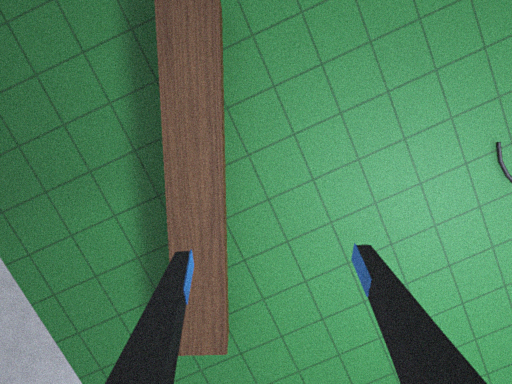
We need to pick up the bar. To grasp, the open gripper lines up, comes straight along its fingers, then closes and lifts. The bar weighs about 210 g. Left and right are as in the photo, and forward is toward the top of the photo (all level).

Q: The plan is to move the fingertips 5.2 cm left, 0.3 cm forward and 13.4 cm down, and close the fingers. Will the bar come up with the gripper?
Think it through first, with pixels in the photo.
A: Open fingertips: (153, 189) and (235, 186)
Their height above the table: 0.7 cm
Way in: clear.
The fingers overlap it by 2.6 cm from their tips.
Width at the pads: 4.2 cm
Once gripped, the pads press on it head-on.
Weight: about 210 g
Center of mass: (197, 189)
The pads can hold that.
Answer: Yes

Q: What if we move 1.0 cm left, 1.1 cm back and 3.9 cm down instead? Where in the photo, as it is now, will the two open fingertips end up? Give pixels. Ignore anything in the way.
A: (186, 249) and (309, 244)

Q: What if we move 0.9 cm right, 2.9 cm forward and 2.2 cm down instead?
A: (218, 179) and (360, 175)

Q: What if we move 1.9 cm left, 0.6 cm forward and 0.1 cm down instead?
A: (146, 243) and (308, 237)

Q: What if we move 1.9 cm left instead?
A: (146, 258) and (307, 252)

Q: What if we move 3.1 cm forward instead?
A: (190, 182) and (356, 176)

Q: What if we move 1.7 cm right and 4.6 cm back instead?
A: (235, 356) and (384, 349)
